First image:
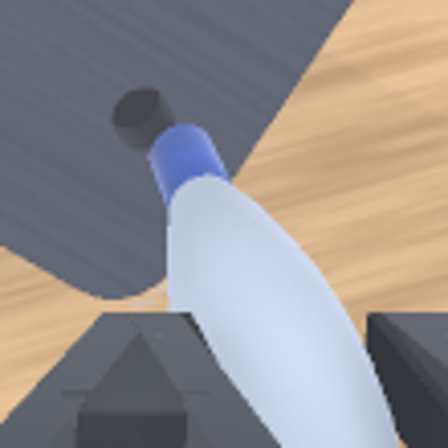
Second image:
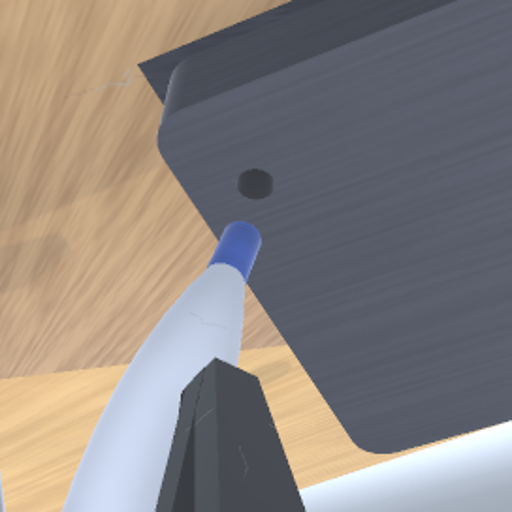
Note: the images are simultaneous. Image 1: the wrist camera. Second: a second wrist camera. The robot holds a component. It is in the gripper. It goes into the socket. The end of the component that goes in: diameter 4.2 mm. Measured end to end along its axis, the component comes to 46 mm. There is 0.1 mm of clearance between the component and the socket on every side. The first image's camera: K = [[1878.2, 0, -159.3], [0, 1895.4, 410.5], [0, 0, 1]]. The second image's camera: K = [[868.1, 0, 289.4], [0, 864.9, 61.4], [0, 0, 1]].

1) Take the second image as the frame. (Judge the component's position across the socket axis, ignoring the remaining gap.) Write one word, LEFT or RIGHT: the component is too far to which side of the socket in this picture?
LEFT

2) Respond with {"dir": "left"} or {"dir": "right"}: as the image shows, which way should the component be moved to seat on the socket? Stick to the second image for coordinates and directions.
{"dir": "right"}

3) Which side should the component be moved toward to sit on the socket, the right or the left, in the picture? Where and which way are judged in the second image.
right

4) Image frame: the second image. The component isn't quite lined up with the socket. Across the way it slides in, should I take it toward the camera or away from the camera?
toward

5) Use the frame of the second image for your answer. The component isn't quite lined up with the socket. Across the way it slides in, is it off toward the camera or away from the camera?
away

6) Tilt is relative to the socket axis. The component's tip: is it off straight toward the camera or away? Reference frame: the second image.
Away, by 4.0°.

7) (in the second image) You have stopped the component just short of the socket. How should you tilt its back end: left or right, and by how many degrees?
Right, 12.2°

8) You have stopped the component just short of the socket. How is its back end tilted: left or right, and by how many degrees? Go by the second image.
Left, 12.2°

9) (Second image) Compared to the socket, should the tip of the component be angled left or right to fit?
Left.
